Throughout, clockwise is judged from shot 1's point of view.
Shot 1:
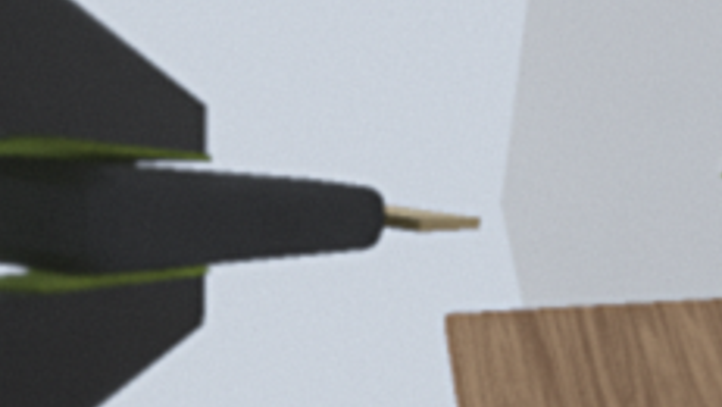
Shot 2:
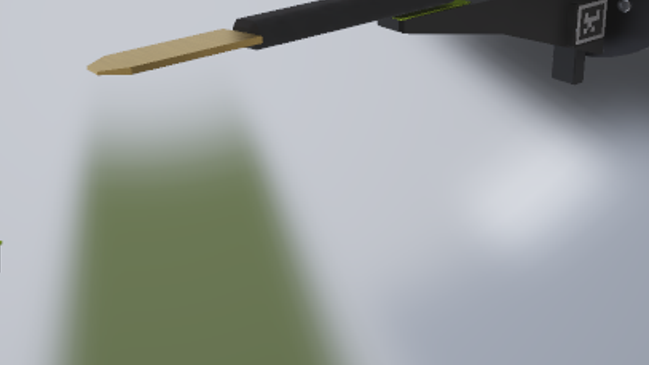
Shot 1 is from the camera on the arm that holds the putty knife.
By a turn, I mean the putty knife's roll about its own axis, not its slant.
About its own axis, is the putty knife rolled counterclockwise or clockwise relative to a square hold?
Clockwise
